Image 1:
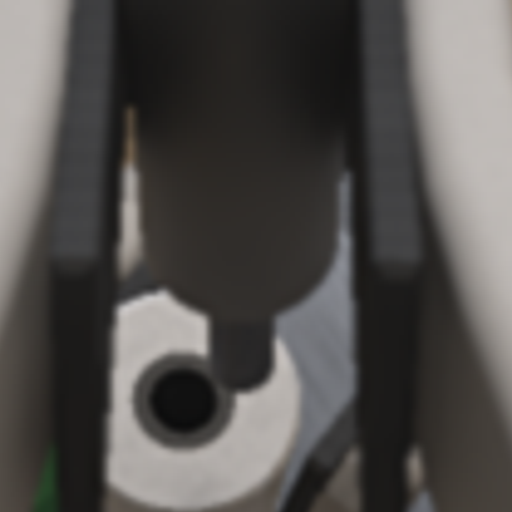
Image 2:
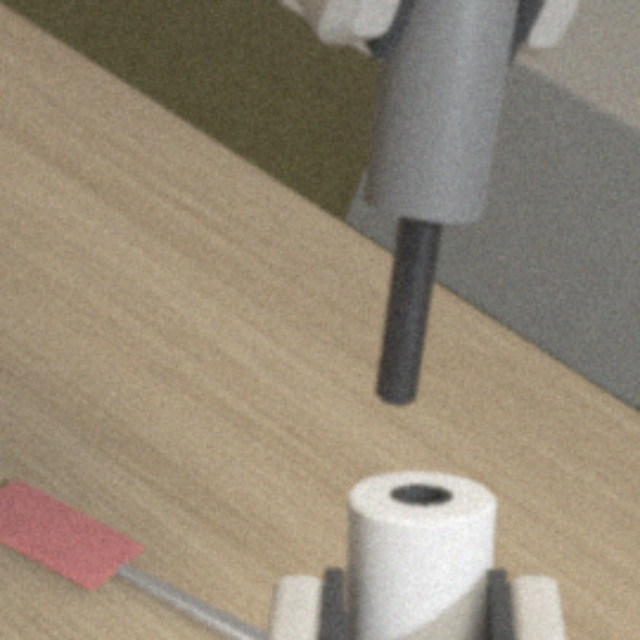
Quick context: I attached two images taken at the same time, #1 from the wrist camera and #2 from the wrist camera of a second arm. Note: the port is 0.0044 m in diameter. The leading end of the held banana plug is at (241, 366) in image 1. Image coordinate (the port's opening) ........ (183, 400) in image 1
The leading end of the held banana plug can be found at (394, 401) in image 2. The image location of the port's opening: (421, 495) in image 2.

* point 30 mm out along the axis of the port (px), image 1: (213, 225)
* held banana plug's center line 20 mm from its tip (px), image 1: (239, 214)
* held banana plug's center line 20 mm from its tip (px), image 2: (426, 183)
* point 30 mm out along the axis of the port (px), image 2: (433, 175)
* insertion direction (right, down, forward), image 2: [-0.04, 0.88, 0.47]
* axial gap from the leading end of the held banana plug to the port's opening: 10 mm
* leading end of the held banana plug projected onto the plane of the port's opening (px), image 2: (392, 497)
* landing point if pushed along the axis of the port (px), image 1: (231, 415)
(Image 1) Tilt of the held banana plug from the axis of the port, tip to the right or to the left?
right
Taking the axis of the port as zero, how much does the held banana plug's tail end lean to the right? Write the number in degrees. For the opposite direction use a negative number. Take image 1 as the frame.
-5
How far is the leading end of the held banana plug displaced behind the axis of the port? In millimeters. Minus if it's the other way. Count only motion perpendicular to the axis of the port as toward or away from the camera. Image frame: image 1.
0
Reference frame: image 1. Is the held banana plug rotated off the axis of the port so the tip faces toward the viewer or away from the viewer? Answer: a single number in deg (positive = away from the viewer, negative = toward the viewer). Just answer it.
-4
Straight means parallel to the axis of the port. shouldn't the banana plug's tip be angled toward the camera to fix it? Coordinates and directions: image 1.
no
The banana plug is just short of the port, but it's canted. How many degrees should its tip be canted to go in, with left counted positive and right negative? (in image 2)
-6°
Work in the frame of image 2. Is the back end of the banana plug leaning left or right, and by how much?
Right, 6°
